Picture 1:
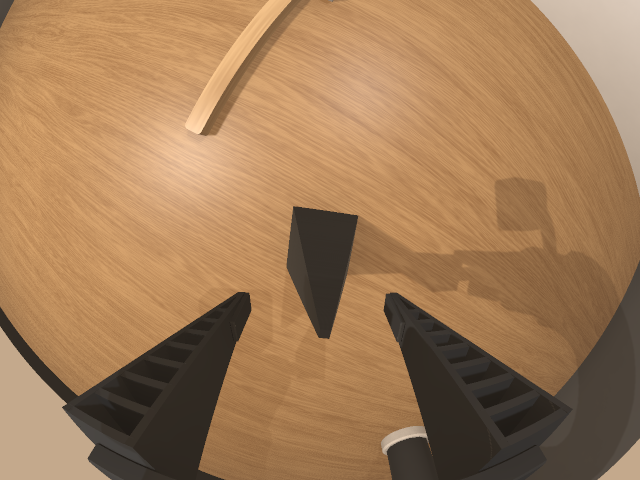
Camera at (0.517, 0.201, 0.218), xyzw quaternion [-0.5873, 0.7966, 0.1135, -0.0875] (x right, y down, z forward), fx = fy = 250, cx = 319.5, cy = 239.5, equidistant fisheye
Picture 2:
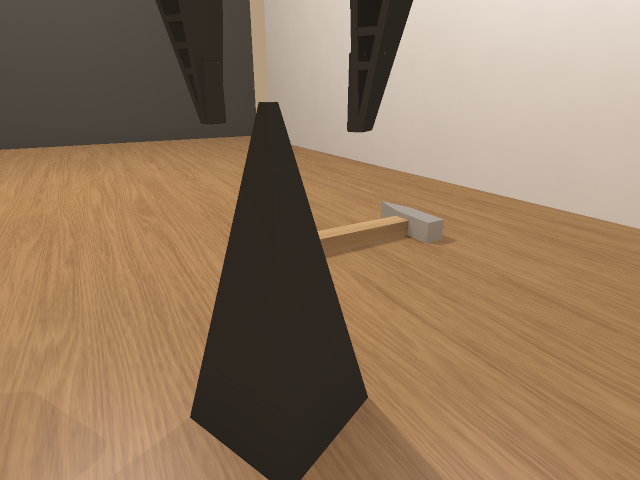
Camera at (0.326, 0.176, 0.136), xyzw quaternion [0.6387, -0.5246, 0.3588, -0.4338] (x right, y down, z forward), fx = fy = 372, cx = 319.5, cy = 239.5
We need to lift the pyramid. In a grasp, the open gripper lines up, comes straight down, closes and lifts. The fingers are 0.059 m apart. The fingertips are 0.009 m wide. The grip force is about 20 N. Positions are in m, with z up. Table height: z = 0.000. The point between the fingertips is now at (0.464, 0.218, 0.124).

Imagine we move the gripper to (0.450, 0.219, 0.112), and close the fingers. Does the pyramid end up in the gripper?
Yes

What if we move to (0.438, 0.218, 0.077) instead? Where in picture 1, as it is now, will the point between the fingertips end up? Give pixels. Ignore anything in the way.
(329, 297)

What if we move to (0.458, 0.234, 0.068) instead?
(297, 271)

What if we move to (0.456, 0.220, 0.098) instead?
(320, 290)
